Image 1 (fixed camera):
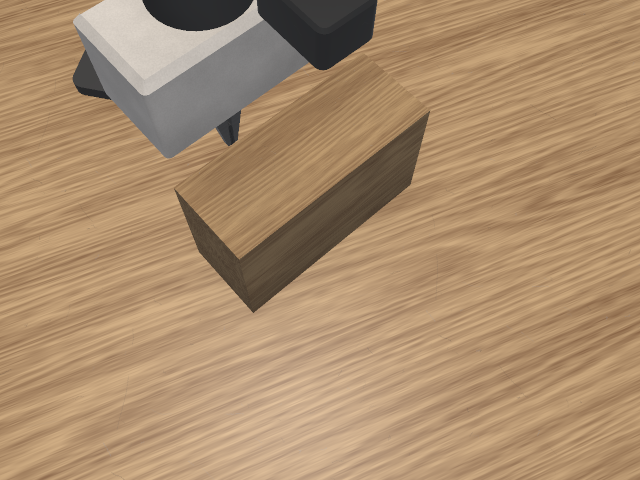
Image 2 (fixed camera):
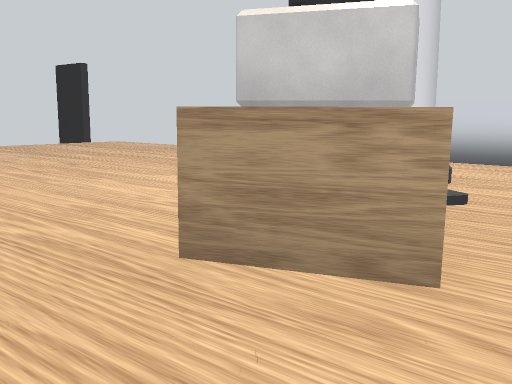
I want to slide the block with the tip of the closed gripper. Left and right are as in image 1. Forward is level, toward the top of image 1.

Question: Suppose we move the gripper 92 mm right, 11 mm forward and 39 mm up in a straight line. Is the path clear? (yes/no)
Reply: no
